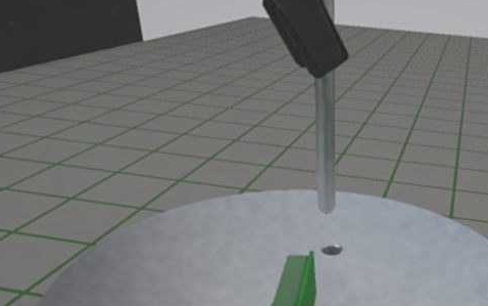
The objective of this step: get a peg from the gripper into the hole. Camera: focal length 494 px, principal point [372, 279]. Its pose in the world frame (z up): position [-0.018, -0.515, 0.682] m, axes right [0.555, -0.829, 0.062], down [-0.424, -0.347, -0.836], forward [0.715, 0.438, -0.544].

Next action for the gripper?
Move the peg 1.5 mm right and 0.5 mm to the far side. Then guide it straight in.
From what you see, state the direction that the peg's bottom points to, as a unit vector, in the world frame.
[0.01, -0.03, -1.00]
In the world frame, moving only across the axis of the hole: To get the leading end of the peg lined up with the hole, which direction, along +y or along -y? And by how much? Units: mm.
0.9 mm -y
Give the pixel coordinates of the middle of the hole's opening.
[331, 249]
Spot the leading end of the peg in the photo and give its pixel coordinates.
[326, 212]
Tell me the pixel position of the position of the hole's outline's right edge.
[341, 249]
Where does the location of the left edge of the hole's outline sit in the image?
[322, 249]
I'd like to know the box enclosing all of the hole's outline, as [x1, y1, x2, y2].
[322, 244, 341, 254]
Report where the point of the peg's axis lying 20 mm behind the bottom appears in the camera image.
[325, 133]
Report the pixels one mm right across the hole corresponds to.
3.8
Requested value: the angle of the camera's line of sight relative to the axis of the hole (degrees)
60
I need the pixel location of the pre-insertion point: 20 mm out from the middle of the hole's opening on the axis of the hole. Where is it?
[333, 178]
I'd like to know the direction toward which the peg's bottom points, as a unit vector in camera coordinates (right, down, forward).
[-0.04, 0.84, 0.54]
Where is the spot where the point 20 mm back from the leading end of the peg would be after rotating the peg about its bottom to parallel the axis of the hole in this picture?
[327, 133]
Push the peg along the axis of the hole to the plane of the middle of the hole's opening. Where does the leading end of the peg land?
[326, 250]
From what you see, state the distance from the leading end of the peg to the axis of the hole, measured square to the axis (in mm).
1.6
